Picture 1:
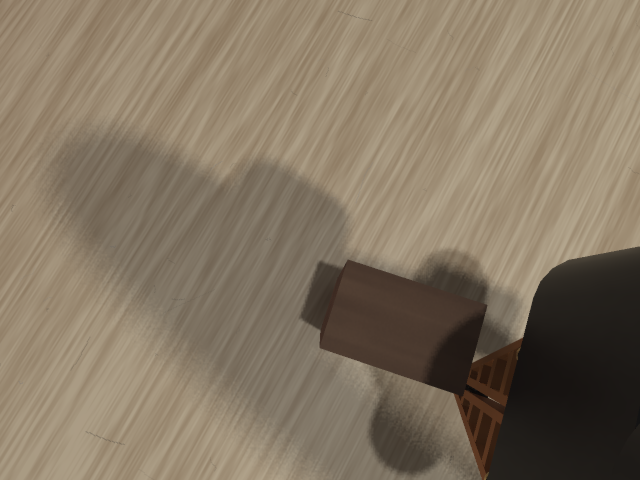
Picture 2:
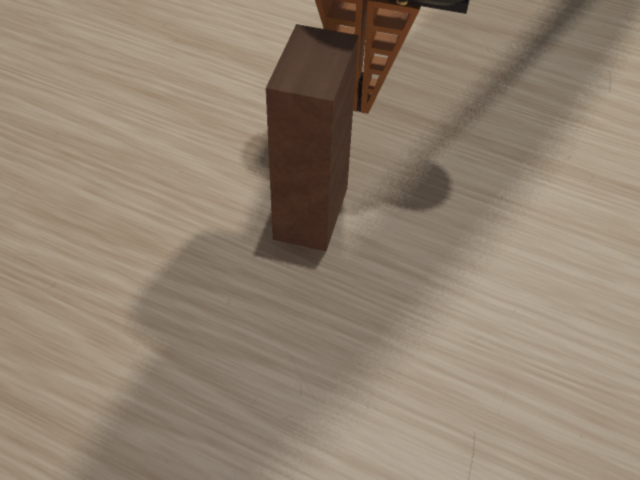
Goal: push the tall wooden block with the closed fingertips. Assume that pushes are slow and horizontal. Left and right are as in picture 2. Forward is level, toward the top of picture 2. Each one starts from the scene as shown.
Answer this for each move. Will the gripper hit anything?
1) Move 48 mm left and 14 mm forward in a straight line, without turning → No.
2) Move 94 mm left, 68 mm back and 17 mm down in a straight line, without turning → Yes.
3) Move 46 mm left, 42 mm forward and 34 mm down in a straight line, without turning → No.
